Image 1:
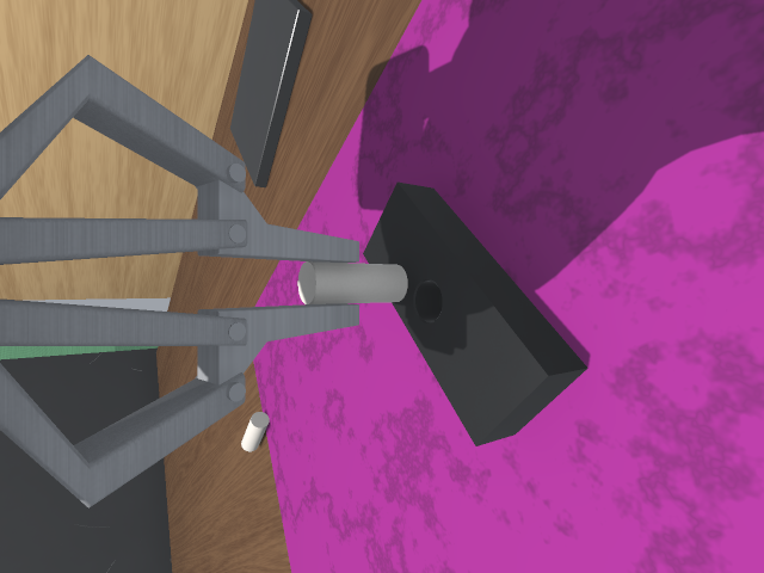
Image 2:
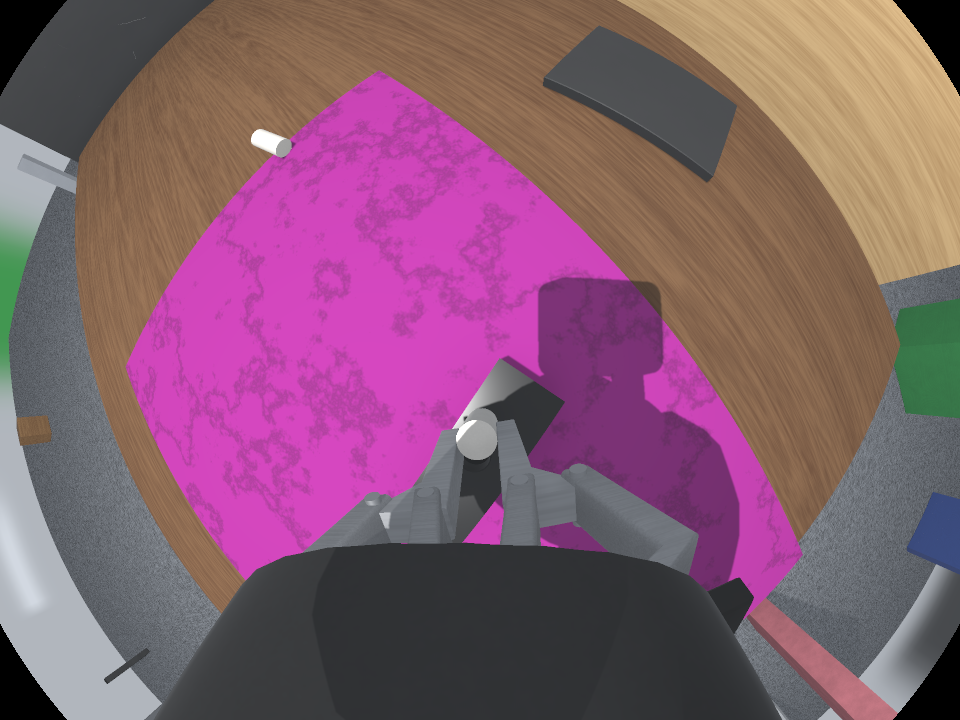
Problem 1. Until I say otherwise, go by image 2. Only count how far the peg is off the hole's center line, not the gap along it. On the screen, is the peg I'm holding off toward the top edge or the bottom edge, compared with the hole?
top
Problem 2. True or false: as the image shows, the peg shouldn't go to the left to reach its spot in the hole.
False
